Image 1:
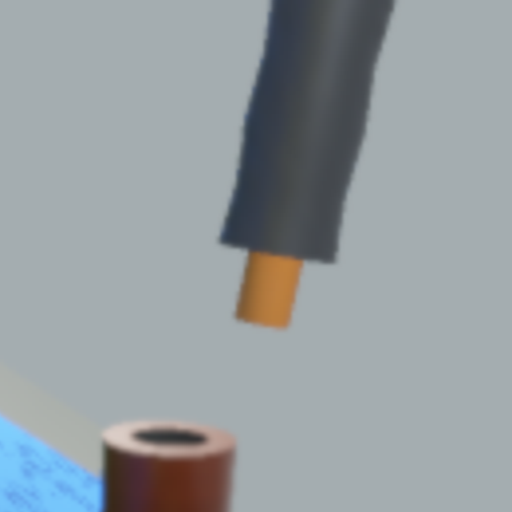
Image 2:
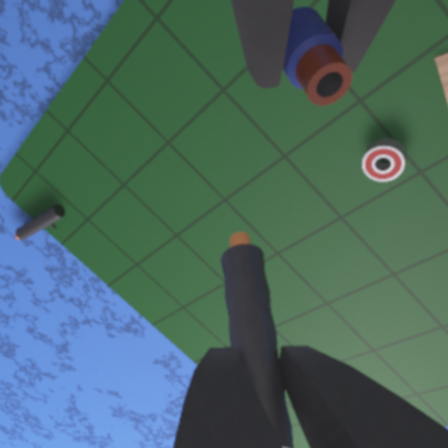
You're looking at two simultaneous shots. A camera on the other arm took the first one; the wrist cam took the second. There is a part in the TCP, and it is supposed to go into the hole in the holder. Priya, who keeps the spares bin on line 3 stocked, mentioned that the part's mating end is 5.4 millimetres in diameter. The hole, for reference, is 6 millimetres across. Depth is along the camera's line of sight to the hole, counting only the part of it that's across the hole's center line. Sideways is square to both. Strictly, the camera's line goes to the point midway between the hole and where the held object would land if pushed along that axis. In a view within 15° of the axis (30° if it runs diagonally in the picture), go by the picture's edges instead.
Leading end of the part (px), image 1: (261, 323)
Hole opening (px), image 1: (169, 437)
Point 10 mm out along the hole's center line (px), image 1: (177, 306)
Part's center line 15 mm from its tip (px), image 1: (294, 171)
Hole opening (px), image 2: (329, 84)
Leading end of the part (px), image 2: (239, 238)
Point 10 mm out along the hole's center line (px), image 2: (346, 110)
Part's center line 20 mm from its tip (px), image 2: (247, 297)
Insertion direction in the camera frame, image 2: [-0.16, -0.79, 0.60]
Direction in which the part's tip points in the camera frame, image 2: [-0.01, -0.84, 0.55]
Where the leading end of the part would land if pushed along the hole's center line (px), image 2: (238, 237)
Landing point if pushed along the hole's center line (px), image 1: (260, 329)

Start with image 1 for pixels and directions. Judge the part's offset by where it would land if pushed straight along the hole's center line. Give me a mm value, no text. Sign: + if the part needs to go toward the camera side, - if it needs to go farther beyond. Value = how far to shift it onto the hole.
45

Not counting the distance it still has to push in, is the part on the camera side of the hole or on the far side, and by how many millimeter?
On the far side, 45 mm.

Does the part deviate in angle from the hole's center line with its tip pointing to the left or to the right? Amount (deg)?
Left, 8°

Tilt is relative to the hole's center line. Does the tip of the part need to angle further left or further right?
Further right

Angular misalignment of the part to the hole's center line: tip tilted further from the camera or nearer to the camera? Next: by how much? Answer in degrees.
Nearer, 5°

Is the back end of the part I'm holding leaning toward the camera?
No.

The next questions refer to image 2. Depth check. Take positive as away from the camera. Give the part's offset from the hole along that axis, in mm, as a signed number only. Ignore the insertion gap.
+30
